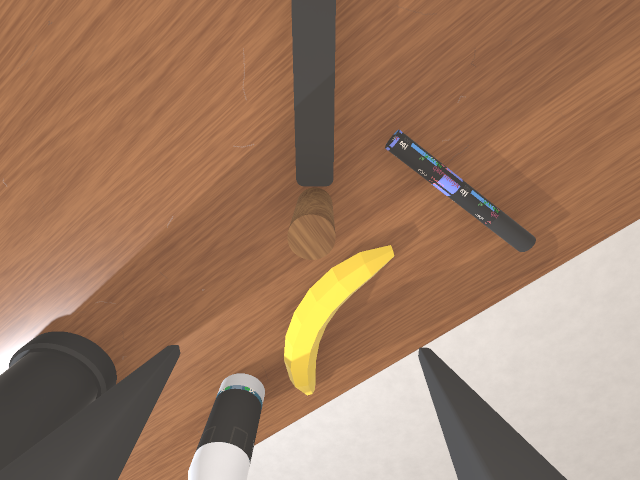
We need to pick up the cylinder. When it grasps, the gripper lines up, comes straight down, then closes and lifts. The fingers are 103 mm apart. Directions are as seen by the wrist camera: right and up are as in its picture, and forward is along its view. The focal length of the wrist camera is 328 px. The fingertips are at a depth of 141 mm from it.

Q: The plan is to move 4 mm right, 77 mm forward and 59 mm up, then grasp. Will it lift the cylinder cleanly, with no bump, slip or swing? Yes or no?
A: Yes

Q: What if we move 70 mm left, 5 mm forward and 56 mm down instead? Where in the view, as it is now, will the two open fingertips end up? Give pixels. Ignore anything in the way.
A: (28, 471) and (258, 474)

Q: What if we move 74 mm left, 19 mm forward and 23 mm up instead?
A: (45, 289) and (255, 291)

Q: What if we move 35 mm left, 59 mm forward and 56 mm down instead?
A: (164, 408) and (332, 410)

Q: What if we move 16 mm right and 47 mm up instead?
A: (217, 241) and (456, 243)
